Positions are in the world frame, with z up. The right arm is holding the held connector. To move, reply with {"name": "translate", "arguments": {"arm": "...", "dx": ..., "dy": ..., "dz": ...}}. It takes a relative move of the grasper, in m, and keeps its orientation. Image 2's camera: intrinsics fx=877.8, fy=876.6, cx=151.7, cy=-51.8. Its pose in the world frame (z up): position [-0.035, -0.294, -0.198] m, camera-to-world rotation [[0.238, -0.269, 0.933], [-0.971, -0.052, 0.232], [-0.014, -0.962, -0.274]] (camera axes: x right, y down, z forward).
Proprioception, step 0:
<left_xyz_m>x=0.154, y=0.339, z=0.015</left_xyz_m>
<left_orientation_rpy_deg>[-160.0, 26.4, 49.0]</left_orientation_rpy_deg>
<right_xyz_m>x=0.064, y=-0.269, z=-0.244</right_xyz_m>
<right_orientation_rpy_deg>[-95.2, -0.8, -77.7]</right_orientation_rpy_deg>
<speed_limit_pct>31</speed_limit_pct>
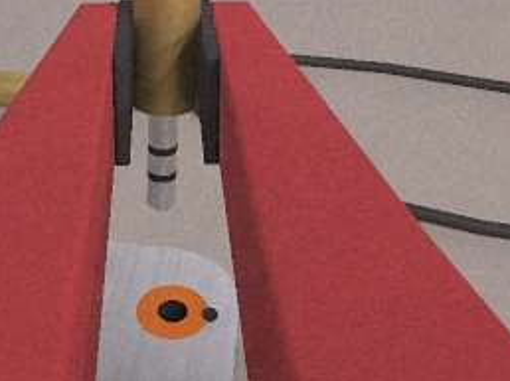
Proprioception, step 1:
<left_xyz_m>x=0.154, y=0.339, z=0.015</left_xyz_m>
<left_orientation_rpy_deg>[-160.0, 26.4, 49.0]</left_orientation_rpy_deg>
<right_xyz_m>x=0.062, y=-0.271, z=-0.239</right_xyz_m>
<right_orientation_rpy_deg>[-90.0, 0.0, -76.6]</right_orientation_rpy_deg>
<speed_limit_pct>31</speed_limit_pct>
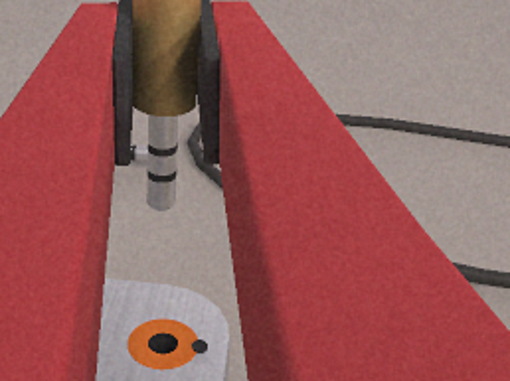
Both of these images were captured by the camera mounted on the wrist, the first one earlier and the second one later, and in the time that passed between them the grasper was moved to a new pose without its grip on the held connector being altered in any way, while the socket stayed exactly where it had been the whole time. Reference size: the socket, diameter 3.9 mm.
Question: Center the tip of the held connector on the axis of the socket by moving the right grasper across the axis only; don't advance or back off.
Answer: {"name": "translate", "arguments": {"arm": "right", "dx": 0.000, "dy": 0.000, "dz": 0.000}}
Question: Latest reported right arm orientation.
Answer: [-90.0, 0.0, -76.6]
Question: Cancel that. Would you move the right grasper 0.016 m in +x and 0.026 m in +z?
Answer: {"name": "translate", "arguments": {"arm": "right", "dx": 0.016, "dy": 0.000, "dz": 0.026}}
